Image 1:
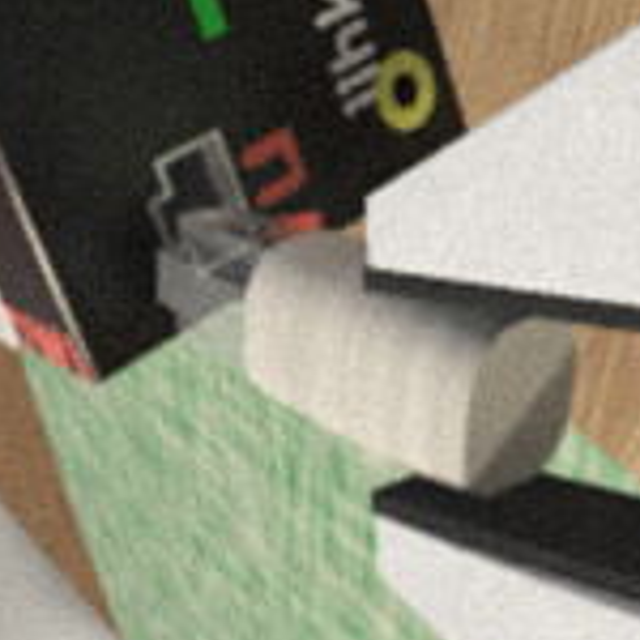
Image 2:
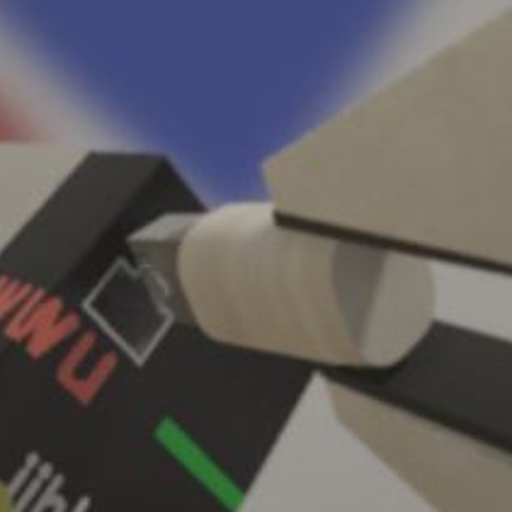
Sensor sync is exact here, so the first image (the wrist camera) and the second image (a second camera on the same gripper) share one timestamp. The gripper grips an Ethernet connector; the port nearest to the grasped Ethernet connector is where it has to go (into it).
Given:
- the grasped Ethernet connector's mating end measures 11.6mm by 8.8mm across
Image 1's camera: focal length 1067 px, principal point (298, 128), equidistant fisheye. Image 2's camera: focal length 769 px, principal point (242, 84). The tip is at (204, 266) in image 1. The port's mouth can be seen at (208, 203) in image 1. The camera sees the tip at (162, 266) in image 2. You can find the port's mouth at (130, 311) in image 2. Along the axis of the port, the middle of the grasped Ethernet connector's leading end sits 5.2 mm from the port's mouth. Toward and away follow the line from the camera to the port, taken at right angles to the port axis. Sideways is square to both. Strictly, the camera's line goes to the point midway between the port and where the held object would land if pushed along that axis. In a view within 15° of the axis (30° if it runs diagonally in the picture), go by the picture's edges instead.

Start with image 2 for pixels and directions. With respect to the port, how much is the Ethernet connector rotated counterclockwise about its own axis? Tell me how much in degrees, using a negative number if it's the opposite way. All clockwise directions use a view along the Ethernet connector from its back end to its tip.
-20.9

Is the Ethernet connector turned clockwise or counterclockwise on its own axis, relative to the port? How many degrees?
clockwise, 20.9°

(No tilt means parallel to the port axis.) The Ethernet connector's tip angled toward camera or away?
away

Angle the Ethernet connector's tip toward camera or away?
toward

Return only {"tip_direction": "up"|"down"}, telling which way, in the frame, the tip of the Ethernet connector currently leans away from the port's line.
{"tip_direction": "down"}

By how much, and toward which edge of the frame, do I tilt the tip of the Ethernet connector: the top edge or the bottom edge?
3.8° toward the top edge
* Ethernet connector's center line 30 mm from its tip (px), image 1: (427, 365)
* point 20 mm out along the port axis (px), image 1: (329, 222)
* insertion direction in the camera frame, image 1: [-0.60, -0.03, 0.80]
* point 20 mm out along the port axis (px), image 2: (228, 341)
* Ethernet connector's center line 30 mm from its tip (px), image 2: (315, 278)
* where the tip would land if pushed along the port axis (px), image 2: (140, 261)
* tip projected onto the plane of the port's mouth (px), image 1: (177, 259)

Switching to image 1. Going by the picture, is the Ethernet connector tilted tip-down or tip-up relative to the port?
tip-up

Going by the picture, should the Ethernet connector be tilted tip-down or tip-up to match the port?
tip-down

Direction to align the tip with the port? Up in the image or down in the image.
up

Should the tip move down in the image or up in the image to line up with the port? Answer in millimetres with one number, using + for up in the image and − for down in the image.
6.3
